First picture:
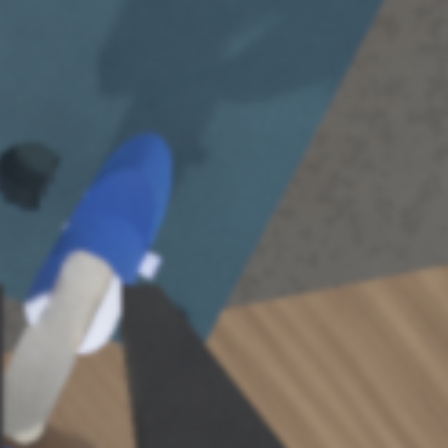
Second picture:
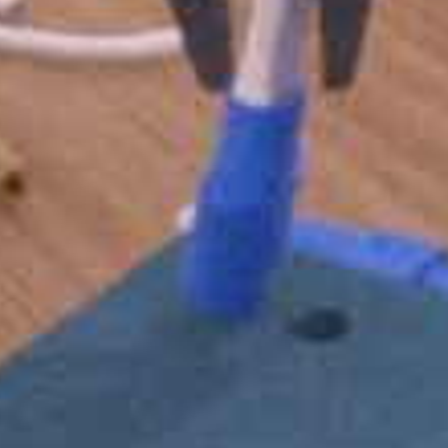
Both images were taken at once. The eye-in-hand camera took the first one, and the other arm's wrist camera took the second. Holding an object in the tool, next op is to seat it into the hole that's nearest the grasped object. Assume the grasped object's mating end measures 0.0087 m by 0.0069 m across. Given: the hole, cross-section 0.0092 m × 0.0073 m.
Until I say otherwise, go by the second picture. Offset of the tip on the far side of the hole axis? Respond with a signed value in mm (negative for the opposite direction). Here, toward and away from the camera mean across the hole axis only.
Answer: 4
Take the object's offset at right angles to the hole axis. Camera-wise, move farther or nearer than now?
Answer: Nearer
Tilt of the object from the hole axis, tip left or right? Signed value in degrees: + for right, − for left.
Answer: -9
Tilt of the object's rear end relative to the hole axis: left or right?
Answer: right
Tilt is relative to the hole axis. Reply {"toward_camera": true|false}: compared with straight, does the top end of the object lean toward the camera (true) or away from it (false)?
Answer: {"toward_camera": true}
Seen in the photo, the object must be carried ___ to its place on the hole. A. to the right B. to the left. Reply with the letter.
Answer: A
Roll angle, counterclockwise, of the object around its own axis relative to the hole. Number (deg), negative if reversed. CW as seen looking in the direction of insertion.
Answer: 1
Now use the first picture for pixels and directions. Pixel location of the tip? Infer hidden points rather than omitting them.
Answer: (128, 199)
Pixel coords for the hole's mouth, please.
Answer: (29, 176)
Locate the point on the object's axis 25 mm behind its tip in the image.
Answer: (90, 271)
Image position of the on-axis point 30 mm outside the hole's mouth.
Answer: (15, 288)
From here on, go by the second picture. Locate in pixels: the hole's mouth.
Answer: (316, 323)
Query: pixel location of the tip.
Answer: (228, 301)
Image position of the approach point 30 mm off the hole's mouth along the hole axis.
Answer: (318, 117)
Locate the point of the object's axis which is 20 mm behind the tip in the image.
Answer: (251, 177)
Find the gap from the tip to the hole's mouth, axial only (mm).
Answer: 1 mm
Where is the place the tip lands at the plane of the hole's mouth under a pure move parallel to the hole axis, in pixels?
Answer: (228, 307)
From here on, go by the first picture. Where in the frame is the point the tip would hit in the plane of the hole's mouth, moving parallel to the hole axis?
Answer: (128, 196)
